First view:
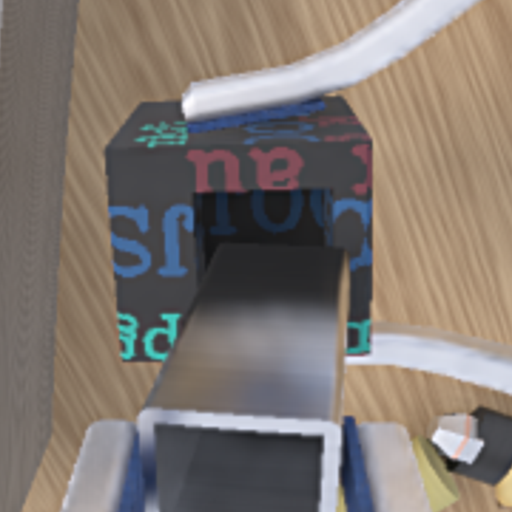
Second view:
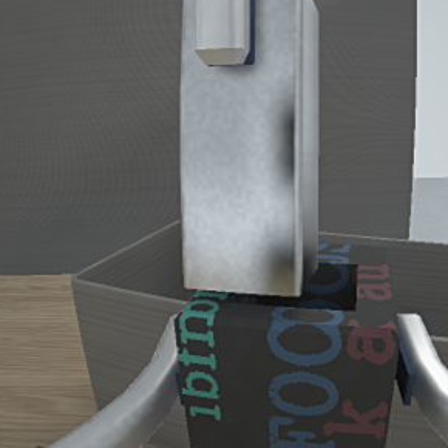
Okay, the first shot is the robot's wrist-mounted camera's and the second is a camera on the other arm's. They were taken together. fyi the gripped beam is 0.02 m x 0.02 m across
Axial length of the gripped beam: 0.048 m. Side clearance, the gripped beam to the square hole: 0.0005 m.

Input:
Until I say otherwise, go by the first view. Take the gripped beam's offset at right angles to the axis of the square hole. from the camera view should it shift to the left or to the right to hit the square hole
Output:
to the left
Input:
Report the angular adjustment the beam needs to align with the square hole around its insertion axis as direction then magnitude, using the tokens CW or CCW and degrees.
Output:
CCW 2
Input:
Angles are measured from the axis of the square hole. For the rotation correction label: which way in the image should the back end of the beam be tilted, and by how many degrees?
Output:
Right, 7°
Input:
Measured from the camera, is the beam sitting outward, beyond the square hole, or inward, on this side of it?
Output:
Outward
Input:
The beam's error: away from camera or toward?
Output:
Away from the camera.
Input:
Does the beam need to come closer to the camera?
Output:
Yes.
